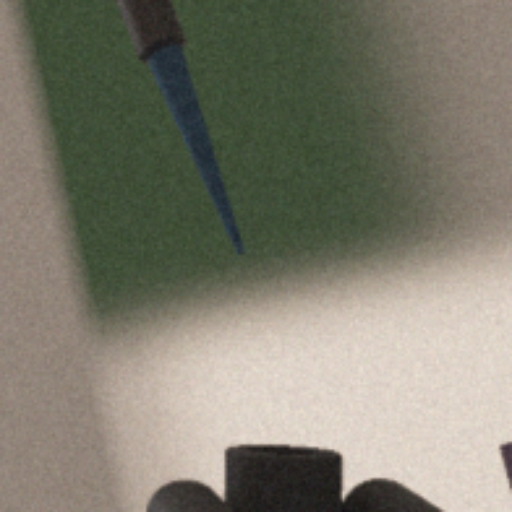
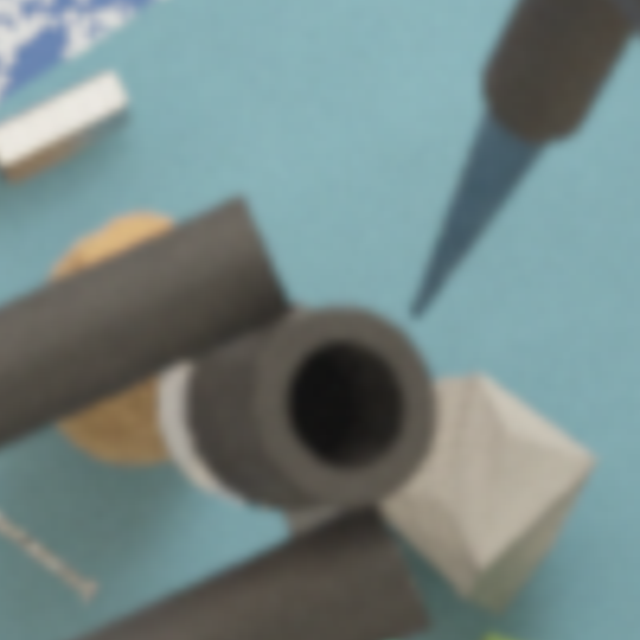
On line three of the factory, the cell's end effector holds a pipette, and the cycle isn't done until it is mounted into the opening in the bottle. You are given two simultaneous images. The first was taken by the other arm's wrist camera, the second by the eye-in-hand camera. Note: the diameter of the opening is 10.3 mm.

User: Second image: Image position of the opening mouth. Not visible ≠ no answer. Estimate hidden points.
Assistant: [345, 404]
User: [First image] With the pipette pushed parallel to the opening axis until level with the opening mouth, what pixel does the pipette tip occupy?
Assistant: [238, 446]
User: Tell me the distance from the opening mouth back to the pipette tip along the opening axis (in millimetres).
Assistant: 27.8 mm
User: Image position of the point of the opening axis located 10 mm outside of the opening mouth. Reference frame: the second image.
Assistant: [361, 404]
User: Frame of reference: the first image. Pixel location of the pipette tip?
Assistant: [241, 253]
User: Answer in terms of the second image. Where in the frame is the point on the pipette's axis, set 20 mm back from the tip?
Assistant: [482, 190]
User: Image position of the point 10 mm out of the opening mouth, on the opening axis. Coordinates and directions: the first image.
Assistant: [284, 378]
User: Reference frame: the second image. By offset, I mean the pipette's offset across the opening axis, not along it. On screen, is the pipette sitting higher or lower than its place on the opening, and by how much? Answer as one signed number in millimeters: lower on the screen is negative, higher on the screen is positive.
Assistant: +6.4 mm
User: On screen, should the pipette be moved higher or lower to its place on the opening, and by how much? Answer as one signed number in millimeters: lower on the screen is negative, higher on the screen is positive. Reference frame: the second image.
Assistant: -6.4 mm
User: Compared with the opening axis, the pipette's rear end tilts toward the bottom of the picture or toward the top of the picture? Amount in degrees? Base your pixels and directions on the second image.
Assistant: up, 22°
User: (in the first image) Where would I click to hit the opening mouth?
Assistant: [283, 450]
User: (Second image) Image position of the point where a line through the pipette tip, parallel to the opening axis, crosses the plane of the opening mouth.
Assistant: [367, 322]
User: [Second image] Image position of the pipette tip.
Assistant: [416, 312]
